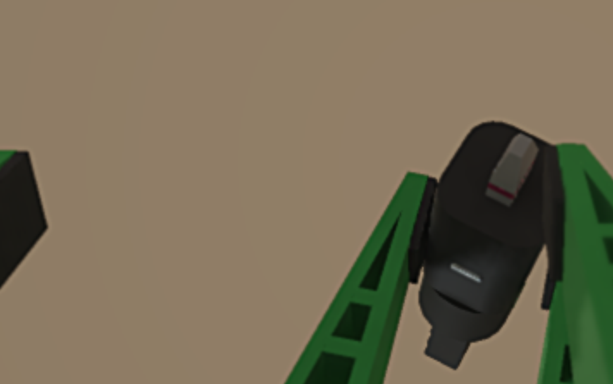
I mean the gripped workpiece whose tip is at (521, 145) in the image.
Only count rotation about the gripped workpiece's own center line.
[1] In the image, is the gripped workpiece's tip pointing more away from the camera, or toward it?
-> toward

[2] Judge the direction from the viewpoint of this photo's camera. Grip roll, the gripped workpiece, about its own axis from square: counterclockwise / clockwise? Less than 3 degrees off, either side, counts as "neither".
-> clockwise
